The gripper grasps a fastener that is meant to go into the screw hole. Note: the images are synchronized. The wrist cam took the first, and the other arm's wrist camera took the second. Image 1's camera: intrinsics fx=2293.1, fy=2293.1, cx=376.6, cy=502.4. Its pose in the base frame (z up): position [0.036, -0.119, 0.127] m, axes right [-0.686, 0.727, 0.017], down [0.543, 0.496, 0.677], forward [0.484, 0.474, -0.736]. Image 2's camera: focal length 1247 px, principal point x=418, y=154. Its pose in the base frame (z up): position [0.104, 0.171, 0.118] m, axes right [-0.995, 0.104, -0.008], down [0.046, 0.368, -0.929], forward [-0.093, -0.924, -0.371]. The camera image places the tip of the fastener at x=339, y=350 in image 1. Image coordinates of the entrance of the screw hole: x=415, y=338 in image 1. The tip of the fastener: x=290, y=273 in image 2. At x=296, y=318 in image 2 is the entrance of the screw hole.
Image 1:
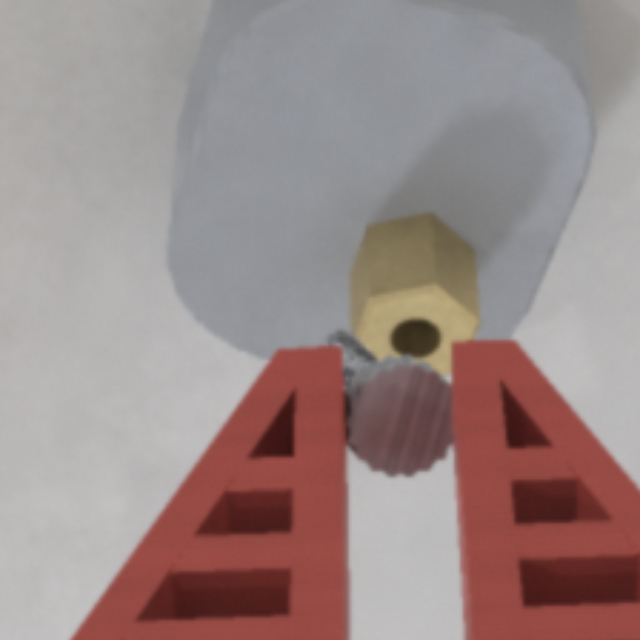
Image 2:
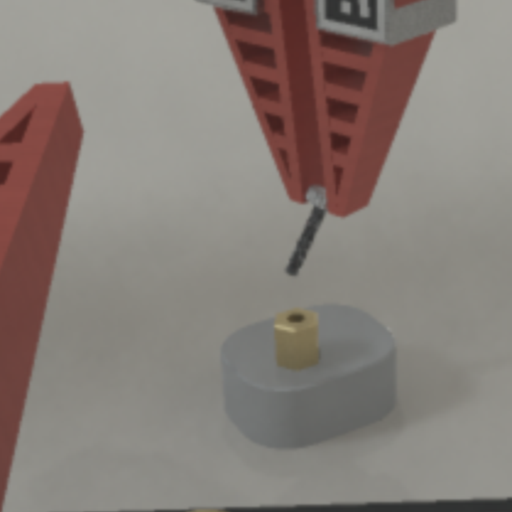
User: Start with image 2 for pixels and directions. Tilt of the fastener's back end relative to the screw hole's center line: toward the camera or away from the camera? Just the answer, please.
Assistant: away
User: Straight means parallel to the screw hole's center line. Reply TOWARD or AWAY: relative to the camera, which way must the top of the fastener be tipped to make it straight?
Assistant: TOWARD
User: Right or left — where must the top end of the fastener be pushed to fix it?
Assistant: It must be pushed to the left.
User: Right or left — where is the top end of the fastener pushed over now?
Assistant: It is pushed over to the right.
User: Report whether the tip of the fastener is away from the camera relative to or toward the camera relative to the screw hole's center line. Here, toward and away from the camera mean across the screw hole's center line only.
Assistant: away
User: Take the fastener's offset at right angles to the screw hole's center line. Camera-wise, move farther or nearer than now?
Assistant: Nearer
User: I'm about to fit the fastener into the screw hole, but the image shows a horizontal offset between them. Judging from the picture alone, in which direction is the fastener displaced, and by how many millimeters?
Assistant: Left, 0.6 mm.
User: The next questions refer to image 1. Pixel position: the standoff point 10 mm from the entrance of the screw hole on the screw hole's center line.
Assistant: x=420, y=430
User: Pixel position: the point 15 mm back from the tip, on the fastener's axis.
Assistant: x=392, y=409
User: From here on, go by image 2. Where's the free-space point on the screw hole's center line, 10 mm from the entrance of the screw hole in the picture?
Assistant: x=293, y=272
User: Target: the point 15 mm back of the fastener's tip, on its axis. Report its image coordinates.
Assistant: x=321, y=206
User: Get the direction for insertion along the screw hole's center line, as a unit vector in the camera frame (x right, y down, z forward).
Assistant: [0.01, 0.93, 0.37]
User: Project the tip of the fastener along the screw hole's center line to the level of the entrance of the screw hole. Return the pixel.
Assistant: x=292, y=301
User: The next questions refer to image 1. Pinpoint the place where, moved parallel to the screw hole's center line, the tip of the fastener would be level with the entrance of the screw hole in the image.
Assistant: x=339, y=293
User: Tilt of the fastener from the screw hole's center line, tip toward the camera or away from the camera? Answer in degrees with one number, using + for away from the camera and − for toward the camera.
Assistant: 24
